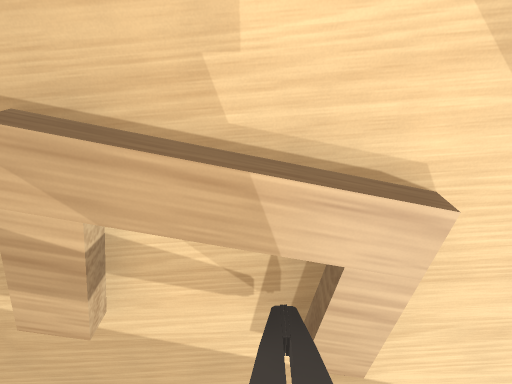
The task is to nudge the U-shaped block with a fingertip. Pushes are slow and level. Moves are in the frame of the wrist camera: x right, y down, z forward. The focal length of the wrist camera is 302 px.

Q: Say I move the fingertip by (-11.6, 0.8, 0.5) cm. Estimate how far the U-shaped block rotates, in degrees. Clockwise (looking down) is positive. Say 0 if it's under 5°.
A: 15

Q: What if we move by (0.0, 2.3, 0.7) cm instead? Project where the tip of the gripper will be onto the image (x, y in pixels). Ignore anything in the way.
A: (281, 360)

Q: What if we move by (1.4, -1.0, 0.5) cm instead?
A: (313, 286)
